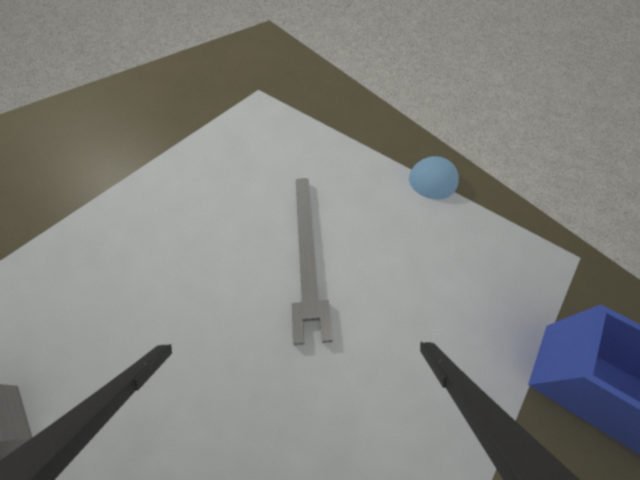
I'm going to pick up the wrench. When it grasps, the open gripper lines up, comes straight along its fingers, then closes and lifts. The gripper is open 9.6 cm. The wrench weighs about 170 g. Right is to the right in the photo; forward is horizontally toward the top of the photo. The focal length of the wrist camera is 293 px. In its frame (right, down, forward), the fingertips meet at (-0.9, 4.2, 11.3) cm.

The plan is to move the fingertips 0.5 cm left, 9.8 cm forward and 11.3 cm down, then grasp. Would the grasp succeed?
Yes.

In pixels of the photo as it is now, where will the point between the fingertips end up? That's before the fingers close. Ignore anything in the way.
(304, 256)

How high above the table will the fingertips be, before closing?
0.7 cm
